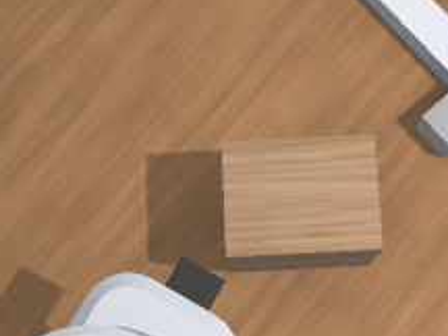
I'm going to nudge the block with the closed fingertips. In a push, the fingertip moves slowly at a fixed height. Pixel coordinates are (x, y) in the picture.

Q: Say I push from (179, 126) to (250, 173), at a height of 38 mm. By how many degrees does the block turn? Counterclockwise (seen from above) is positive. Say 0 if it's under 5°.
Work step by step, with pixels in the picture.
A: In the picture, it goes mostly right.
The center of mass is at (299, 207).
The push's line passes through the center of mass.
Pushing right, through the center of mass, slides it with almost no turn.
Answer: 0
